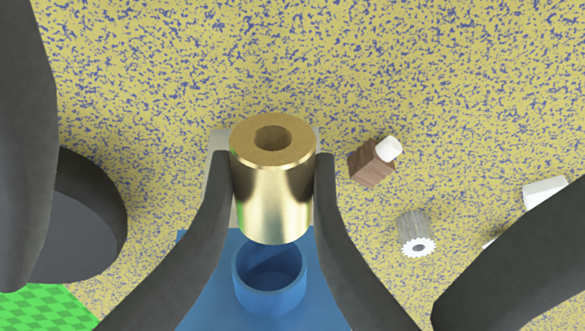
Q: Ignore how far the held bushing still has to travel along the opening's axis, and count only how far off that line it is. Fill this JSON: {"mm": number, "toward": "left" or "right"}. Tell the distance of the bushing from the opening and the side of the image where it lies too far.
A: {"mm": 2, "toward": "right"}
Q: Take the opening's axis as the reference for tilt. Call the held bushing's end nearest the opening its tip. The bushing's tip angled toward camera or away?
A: toward
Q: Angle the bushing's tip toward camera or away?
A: away
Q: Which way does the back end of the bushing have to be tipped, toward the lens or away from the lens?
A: Toward the lens
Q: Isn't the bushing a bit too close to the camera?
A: Yes
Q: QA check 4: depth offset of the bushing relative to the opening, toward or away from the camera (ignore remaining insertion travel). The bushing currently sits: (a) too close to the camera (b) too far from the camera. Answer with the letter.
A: a
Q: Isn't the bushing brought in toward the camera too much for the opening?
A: Yes
